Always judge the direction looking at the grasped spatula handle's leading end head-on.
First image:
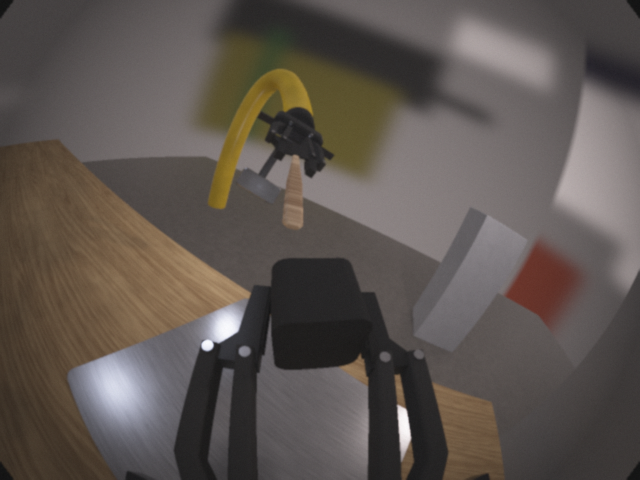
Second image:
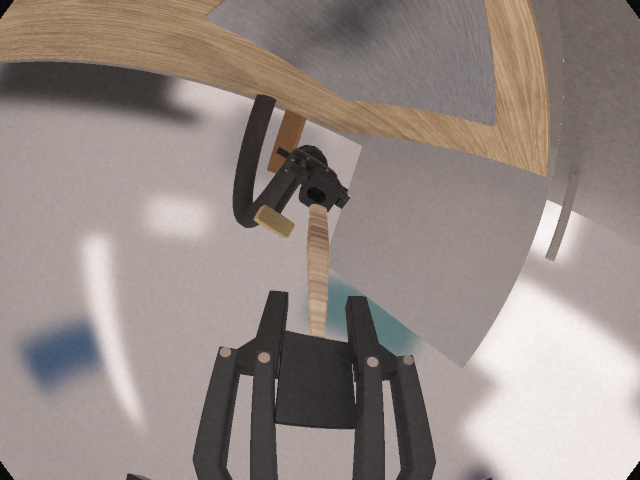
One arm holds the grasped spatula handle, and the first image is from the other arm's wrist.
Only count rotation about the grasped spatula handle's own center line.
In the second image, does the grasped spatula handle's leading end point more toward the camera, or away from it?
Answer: Away

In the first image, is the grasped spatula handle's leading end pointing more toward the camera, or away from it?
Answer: Toward

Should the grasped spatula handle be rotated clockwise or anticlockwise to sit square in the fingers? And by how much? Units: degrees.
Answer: 14.9 degrees clockwise
